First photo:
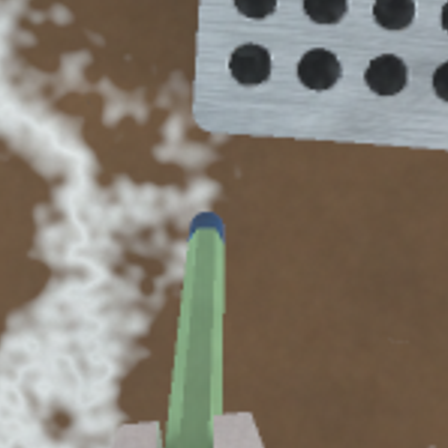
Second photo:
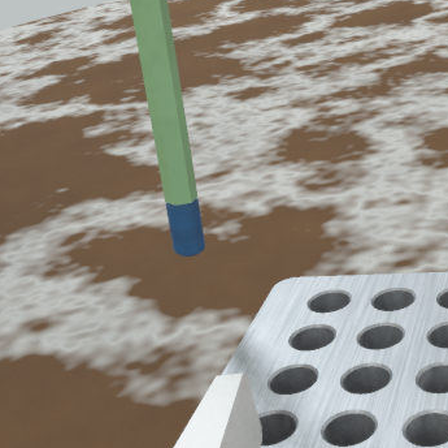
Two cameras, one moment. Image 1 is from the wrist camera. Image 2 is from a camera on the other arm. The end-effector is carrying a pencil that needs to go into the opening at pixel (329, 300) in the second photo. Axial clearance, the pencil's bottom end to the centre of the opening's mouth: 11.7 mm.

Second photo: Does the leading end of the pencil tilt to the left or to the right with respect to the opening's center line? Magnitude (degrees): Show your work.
Leading end at [190, 251]
50 mm back along its center line: [158, 61]
If it were straight, that would be at [136, 62]
The difference has a component of 22.8 px to the right
At about 4.38 px/mm, that's 22.8 / 4.38 = 5.2 mm
Its tail end leans asin(5.2 / 50) = 6° that way, so its leading end points to the left
Answer: Left, 6°

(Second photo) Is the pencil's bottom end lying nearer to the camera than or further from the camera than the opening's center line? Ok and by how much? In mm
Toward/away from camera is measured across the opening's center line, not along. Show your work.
The second photo: leading end at [190, 251], opening at [329, 300]
The first photo: leading end at [206, 226], opening at [250, 65]
Let g be the gap along the axis, d the offset away from the second photo's camera, and s the offset to the right in the second photo
s ≈ -31.5 mm
In the second photo it looks 20.2 mm out along the axis: 0.87 g + 0.48 d + 0.04 s = 20.2
In the first photo it looks -16.0 mm across the axis (right is positive): -0.98 d - 0.21 s = -16.0
Solving: g = 11.9 mm, d = 23.1 mm
Answer: Further, 23.1 mm

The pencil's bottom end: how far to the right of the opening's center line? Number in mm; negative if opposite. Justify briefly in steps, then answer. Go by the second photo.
Leading end at [190, 251], opening at [329, 300]
Gap along the axis ≈ 11.7 mm
Pushed straight in, it lands at [201, 289]
Its miss has a component of 121.6 px to the left
Scale that way ≈ 3.86 px/mm
Offset = 121.6 / 3.86 = 31.5 mm
Answer: -31.5
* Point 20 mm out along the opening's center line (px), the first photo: [253, 85]
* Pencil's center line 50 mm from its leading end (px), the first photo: [203, 290]
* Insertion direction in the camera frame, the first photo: [0.01, -0.44, 0.90]
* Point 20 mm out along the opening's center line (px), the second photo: [315, 230]
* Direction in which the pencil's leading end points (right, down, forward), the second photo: [0.01, 0.87, 0.49]
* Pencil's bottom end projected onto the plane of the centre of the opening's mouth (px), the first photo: [207, 210]
